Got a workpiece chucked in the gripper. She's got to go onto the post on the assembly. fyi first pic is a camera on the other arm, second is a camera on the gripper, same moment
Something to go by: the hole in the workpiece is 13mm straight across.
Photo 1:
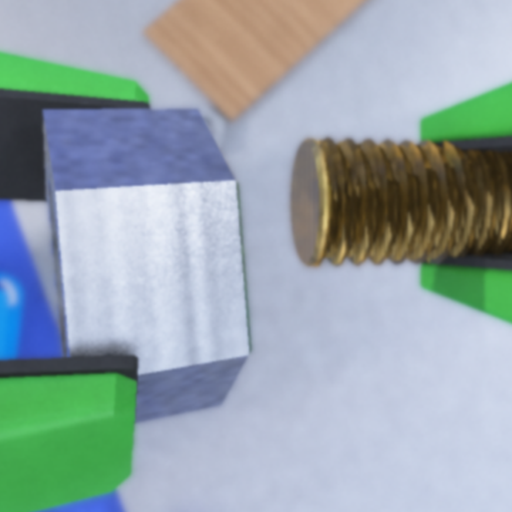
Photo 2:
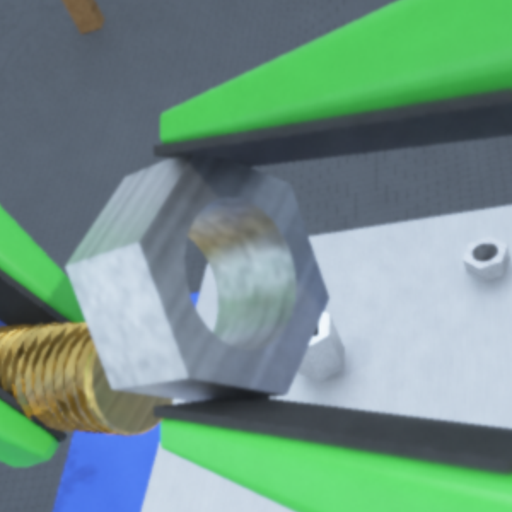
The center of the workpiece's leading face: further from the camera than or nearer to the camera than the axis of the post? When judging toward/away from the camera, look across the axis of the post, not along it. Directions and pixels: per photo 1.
nearer

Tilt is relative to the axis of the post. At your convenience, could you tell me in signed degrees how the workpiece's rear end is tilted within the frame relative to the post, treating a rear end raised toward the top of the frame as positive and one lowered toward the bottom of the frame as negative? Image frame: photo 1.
-5°

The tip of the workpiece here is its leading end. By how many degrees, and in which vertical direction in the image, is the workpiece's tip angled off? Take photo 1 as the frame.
5° up

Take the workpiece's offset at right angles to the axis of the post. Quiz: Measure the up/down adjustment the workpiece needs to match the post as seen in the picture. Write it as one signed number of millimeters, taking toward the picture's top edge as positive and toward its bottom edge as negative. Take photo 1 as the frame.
+4.4 mm

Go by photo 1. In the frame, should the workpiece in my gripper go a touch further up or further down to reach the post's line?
up

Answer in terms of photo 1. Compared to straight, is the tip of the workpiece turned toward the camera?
No

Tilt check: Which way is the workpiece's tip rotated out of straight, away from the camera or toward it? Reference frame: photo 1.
The tip is rotated 4° away from the camera.

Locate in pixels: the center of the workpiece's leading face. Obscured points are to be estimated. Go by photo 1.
(214,257)

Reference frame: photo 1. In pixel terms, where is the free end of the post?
(303,202)

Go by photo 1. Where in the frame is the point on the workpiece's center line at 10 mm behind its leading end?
(60,274)

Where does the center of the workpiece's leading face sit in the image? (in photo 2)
(165,292)

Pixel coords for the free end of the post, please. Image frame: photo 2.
(136,377)

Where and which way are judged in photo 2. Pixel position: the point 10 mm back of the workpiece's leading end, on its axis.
(241,273)

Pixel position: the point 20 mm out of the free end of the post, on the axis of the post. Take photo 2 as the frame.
(284,380)

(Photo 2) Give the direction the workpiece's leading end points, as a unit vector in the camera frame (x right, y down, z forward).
[-0.69, 0.16, 0.70]

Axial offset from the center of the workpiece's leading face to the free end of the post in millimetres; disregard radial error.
8.4 mm

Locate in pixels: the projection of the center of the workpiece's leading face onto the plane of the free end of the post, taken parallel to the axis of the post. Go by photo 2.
(110,297)

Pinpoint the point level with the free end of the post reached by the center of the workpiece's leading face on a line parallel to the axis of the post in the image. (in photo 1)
(326,254)

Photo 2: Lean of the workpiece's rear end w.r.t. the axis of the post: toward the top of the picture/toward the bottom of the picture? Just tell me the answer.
up

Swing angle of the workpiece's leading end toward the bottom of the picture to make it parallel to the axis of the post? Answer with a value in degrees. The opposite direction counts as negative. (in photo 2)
-6
